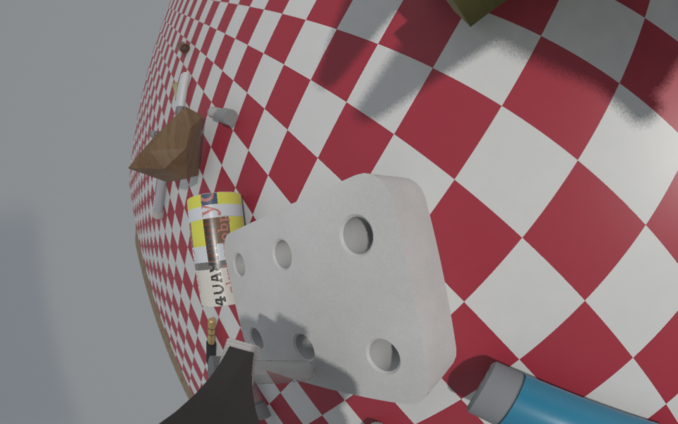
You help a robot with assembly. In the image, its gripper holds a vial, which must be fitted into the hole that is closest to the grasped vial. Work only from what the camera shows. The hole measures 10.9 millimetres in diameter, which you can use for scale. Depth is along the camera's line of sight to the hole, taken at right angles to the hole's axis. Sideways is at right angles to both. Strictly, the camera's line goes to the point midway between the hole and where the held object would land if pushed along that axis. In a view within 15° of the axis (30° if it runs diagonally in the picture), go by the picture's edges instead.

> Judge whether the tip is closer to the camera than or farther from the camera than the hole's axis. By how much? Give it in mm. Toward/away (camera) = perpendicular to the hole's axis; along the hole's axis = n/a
closer, 2.1 mm
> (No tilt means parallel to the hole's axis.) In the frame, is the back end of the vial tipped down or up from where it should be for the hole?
up
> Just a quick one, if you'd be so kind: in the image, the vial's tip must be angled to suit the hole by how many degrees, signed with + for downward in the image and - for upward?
-21°
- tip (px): (313, 369)
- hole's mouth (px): (303, 347)
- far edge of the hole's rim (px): (296, 351)
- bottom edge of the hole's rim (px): (310, 359)
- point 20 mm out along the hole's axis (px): (260, 366)
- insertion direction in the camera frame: [0.67, -0.04, 0.74]
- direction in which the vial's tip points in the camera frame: [0.80, 0.23, 0.56]
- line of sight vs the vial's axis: 59°
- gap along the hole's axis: 2.3 mm
